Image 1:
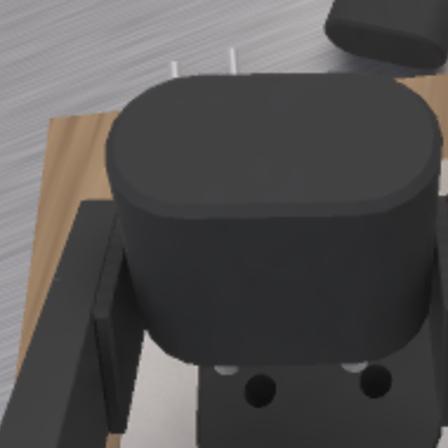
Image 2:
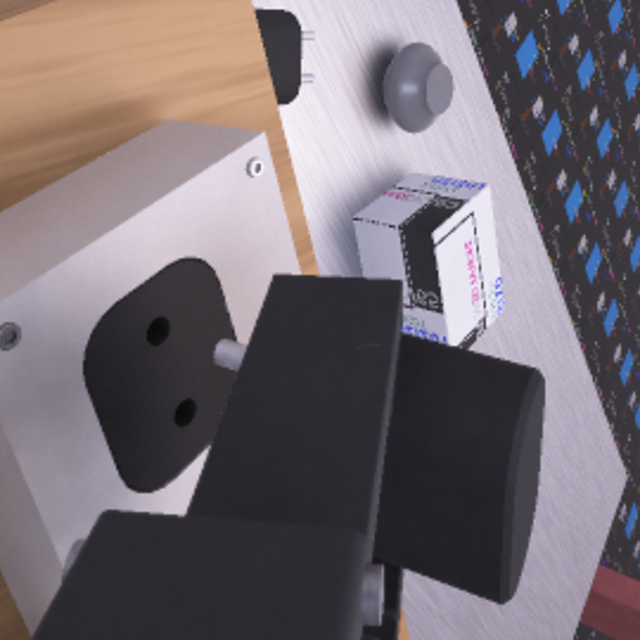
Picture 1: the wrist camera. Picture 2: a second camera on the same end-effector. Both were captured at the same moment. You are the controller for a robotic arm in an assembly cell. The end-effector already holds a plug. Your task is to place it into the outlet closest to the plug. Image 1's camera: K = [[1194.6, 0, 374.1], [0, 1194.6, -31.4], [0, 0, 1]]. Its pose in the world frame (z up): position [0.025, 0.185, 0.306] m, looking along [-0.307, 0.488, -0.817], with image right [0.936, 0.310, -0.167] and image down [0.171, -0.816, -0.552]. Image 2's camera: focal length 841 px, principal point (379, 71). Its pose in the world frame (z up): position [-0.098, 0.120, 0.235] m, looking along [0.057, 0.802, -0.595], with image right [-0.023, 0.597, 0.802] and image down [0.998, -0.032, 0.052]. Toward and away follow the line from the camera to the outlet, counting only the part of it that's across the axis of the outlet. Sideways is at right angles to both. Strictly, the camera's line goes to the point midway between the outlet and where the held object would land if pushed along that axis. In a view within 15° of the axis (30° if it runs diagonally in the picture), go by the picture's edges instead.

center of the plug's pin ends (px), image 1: (291, 361)
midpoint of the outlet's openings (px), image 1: (317, 386)
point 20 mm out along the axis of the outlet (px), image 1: (289, 349)
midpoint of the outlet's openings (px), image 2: (172, 372)
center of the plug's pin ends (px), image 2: (224, 391)
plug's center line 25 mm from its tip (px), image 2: (353, 433)
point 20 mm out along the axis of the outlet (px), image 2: (247, 403)
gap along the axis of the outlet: 14.7 mm
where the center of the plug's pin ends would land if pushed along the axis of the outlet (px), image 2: (170, 369)
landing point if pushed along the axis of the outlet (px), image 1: (311, 387)
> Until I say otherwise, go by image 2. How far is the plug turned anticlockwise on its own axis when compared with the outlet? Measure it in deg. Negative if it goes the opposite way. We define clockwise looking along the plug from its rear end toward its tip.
+0.7
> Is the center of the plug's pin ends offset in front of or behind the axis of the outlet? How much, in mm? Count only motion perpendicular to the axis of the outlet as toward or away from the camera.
0.9 mm in front
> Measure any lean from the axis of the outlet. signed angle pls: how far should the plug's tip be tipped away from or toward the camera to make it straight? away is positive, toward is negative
+15.7°
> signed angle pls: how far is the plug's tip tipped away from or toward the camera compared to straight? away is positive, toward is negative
-15.7°
